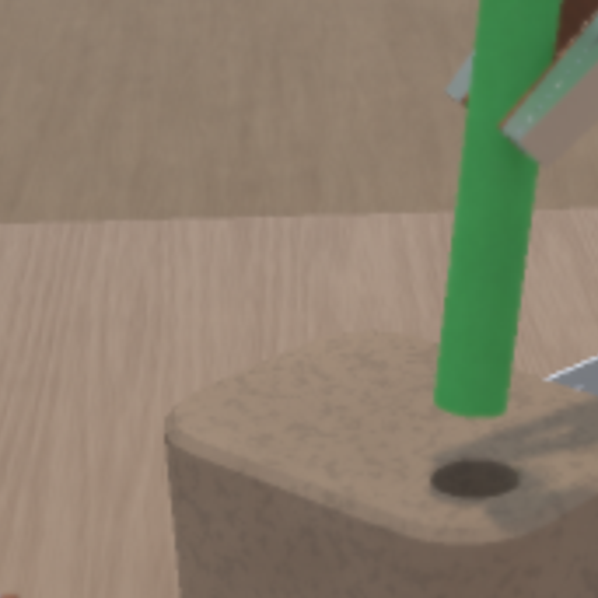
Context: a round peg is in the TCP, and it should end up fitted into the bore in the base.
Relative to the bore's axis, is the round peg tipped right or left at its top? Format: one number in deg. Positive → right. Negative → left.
7.6
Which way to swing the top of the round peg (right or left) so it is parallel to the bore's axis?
left
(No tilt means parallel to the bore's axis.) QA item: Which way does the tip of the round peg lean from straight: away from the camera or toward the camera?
The tip leans 4.7° toward the camera.
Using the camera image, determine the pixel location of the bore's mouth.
(475, 476)
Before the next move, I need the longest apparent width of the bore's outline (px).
90 px
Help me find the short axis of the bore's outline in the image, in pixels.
40 px
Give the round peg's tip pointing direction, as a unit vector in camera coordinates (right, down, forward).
[-0.16, 0.90, 0.41]
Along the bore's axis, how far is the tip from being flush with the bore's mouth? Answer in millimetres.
10 mm
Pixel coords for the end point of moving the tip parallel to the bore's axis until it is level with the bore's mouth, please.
(471, 486)
